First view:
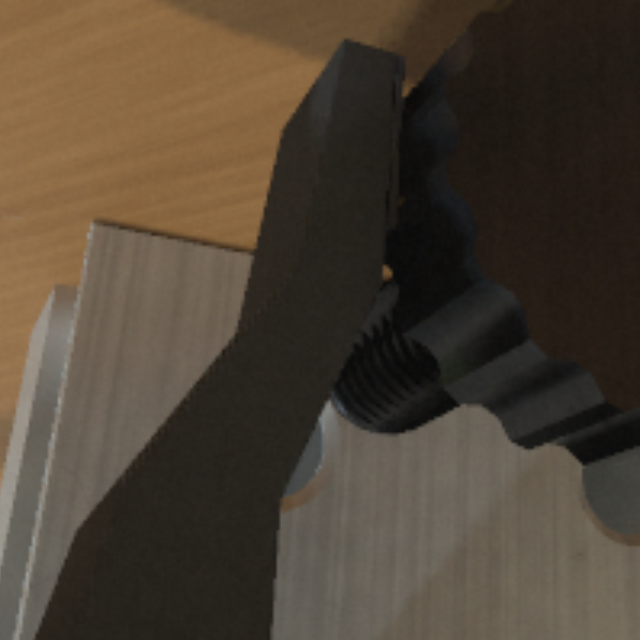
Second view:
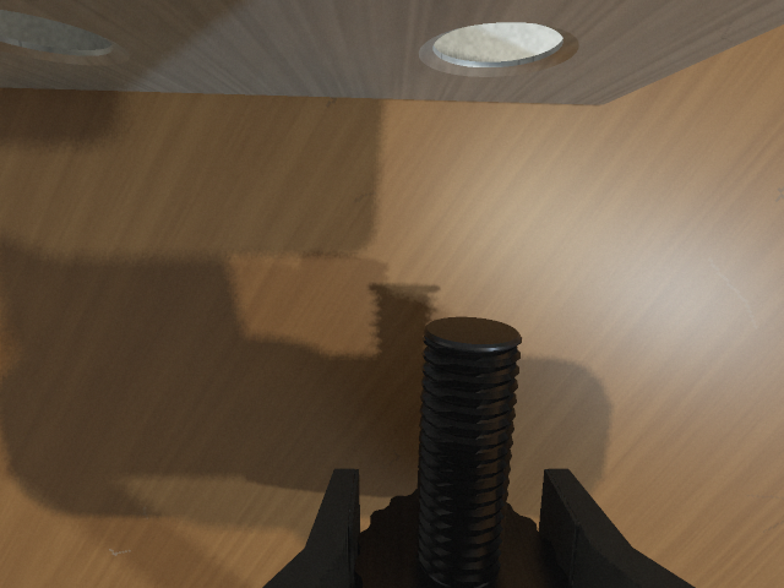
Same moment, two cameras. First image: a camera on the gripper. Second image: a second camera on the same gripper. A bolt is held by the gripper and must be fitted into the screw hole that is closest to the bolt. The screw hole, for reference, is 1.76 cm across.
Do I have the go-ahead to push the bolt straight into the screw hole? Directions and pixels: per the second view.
Yes. It's lined up and straight, so guide it straight in.
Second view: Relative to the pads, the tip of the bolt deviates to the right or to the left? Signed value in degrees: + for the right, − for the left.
1
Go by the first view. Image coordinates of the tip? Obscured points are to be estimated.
(382, 370)
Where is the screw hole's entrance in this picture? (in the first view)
(270, 438)
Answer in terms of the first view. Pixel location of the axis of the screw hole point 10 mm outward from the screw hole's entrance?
(293, 423)
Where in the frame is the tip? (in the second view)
(471, 329)
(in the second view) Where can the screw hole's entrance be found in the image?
(495, 54)
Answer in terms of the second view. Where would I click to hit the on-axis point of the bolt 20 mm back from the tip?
(464, 440)
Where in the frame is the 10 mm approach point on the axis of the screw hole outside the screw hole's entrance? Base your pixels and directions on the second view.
(489, 130)
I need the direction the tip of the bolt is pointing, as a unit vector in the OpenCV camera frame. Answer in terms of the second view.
[0.02, -0.98, -0.22]
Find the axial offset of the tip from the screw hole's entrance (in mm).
40 mm
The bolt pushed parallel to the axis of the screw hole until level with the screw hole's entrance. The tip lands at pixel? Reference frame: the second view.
(491, 53)
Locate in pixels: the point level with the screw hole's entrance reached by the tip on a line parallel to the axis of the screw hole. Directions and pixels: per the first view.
(274, 440)
